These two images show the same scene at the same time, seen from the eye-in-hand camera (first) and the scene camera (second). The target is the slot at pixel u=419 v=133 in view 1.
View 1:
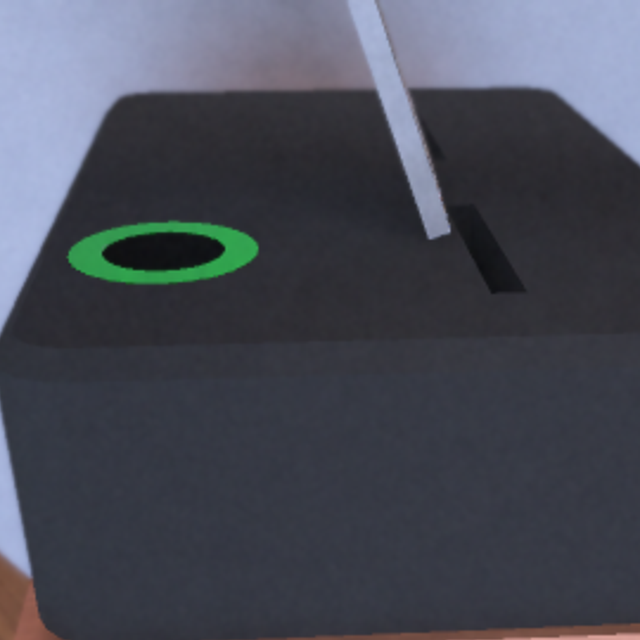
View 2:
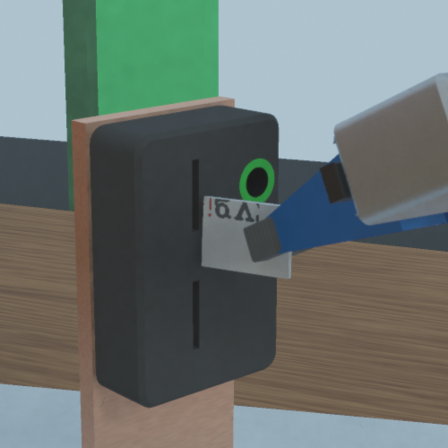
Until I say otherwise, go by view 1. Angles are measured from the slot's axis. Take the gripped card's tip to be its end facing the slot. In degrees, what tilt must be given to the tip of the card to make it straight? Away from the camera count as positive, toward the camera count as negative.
-3°
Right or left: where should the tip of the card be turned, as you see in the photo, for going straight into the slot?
left
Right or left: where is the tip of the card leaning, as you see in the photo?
right
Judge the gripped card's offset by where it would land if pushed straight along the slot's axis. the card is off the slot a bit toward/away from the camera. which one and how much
toward, 30 mm
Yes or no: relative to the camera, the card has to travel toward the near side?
No
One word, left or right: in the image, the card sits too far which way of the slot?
right
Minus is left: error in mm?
2 mm
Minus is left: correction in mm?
-2 mm
